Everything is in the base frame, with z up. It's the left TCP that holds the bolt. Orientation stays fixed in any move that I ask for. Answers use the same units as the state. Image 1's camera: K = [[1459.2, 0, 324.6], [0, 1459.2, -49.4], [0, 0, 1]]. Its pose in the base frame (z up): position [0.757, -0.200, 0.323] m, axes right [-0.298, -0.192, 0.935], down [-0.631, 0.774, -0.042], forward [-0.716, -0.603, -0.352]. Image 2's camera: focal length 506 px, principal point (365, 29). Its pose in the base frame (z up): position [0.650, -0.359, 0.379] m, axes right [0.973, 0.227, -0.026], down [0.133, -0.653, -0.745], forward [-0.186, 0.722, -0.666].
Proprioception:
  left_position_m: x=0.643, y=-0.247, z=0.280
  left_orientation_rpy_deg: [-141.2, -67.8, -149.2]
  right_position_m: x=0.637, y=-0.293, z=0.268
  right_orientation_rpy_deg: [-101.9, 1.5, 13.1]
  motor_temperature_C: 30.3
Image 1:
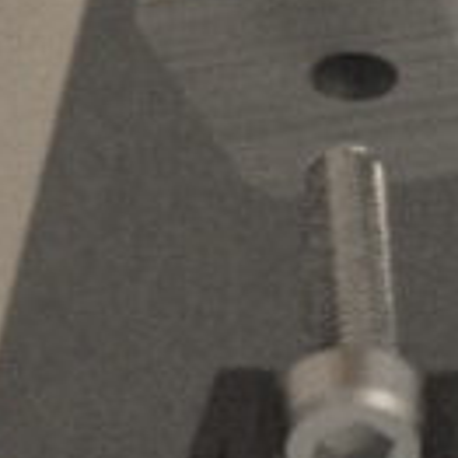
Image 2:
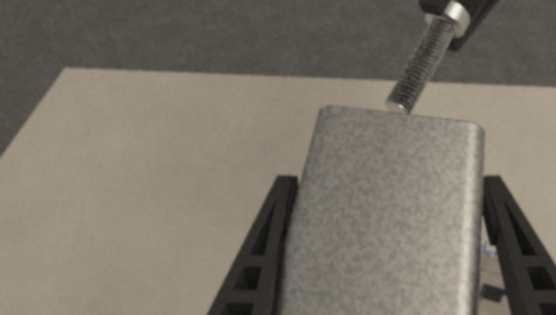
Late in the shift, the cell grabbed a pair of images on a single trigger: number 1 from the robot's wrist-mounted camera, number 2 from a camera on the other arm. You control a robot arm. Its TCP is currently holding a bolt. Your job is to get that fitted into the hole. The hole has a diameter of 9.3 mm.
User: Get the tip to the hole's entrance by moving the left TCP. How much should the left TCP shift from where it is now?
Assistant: x=0.005, y=-0.008, z=0.001
